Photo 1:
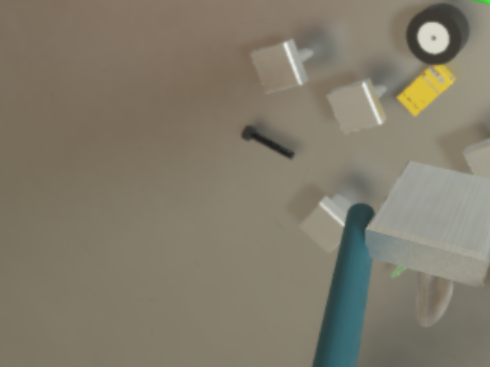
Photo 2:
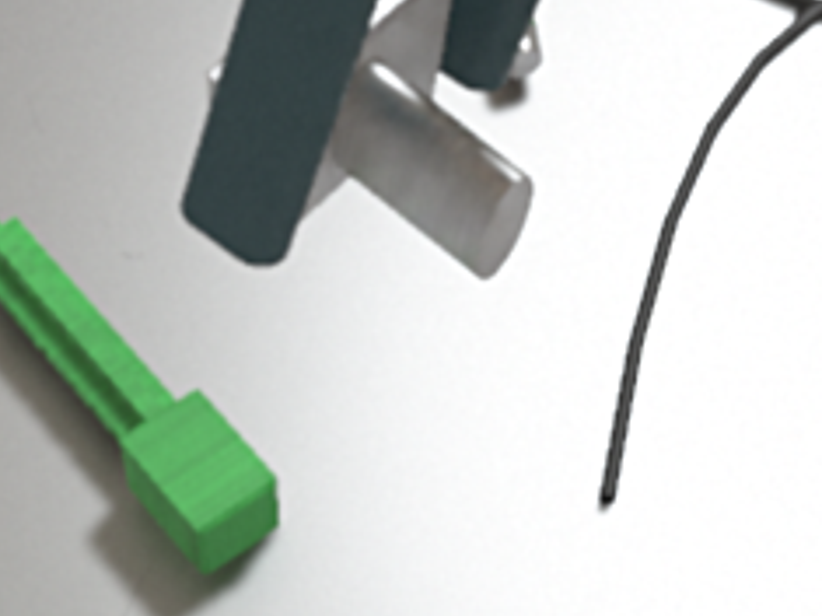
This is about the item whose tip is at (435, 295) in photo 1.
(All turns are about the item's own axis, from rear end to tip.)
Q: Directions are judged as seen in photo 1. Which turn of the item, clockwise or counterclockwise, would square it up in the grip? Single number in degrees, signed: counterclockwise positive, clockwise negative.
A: 17

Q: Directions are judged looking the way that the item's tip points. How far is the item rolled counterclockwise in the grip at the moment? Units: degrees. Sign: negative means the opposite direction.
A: -17
